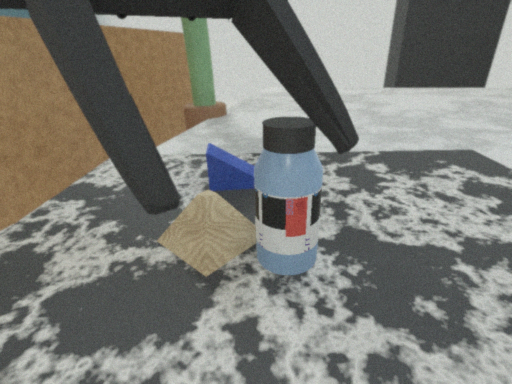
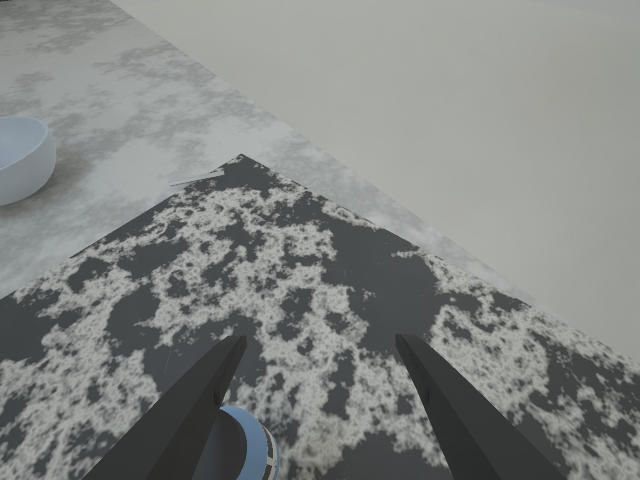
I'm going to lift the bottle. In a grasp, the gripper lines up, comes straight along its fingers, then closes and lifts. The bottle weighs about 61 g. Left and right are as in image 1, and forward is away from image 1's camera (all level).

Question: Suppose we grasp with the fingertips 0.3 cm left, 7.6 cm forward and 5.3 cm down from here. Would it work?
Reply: No
